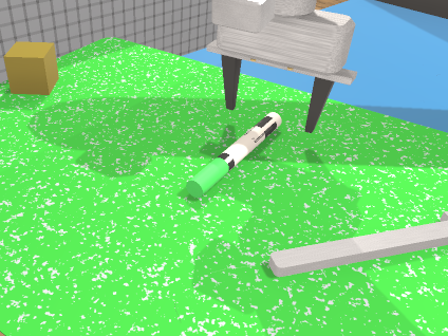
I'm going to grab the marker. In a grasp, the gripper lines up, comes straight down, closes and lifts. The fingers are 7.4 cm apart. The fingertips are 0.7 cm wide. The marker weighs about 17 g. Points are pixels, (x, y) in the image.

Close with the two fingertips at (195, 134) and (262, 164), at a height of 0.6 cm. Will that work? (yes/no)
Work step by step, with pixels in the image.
Way in: clear.
The fingers overlap it by 1.1 cm from their tips.
Width at the pads: 1.5 cm
Once gripped, the pads press on it head-on.
Weight: about 17 g
Center of mass: (238, 151), 0.0 cm horizontally from the middle of where it's gripped
The pads can hold that.
Answer: yes
